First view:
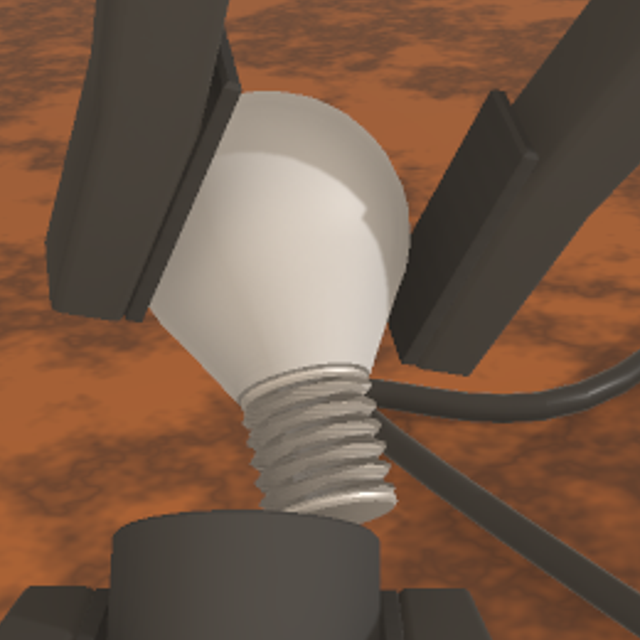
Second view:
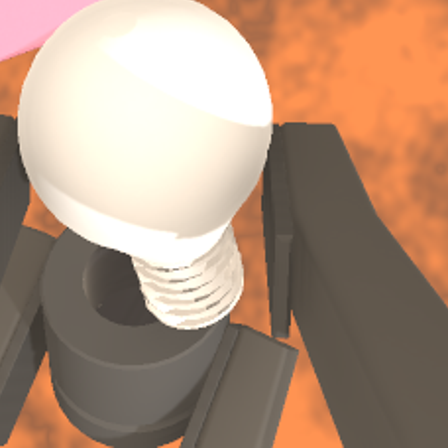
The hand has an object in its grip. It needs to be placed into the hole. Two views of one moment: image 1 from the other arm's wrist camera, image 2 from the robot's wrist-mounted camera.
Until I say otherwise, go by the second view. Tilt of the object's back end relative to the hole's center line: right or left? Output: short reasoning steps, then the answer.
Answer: Leading end at x=195, y=286
30 mm back along its center line: x=149, y=129
If it were straight, that would be at x=198, y=143
The difference has a component of 49.4 px left
At about 8.39 px/mm, that's 49.4 / 8.39 = 5.9 mm
Its back end leans asin(5.9 / 30) = 11° that way, so its leading end points right
Answer: left
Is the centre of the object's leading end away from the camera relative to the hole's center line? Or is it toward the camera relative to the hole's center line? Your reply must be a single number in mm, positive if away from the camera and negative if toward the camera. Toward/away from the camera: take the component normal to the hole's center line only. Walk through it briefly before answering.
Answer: The second view: leading end at x=195, y=286, hole at x=136, y=276
The first view: leading end at x=332, y=519, hole at x=246, y=537
Let g be the gap along the axis, d the offset away from the second view's camera, and s the offset to the right in the second view
s ≈ 8.0 mm
In the second view it looks -1.7 mm out along the axis: 0.54 g + 0.84 d - 0.04 s = -1.7
In the first view it looks 2.0 mm out along the axis: 0.98 g - 0.18 d - 0.08 s = 2.0
Solving: g = 2.1 mm, d = -3.0 mm
Answer: -3.0
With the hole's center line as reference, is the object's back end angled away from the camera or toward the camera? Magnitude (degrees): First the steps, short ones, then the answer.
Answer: If it were straight, the object would be seen about 32° from end-on
It's seen about 38° from end-on
Its back end leans 38 - 32 = 6° away from the camera, so its leading end points toward the camera
Answer: away, 6°
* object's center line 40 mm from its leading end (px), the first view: x=254, y=164
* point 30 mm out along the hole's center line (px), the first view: x=253, y=257
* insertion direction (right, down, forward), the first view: [0.00, 0.93, -0.36]
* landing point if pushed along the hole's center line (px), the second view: x=194, y=295
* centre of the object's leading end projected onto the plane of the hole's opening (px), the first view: x=332, y=540
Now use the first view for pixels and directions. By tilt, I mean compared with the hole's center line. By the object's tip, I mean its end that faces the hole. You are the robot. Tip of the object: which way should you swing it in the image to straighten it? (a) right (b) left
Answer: b
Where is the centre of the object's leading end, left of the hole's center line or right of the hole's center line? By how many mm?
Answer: right, 8.5 mm
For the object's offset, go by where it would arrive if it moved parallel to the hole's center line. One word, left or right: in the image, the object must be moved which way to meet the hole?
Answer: left
